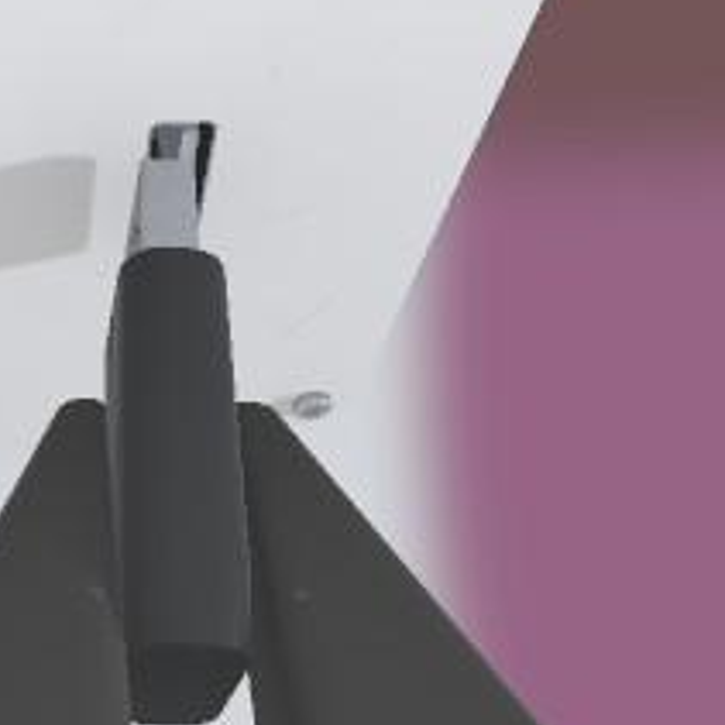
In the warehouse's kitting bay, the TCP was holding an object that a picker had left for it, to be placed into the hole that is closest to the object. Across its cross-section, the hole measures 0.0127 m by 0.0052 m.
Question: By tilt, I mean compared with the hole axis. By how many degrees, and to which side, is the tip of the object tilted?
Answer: 5° to the right

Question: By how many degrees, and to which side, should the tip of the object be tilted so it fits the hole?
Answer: 5° to the left

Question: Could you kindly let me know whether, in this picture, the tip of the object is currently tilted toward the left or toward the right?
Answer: The tip is tilted toward the right.

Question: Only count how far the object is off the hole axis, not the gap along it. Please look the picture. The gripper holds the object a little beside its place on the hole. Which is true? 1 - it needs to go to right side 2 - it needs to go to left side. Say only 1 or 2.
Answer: 1

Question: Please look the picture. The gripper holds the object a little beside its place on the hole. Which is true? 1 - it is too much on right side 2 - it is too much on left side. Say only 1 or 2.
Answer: 2
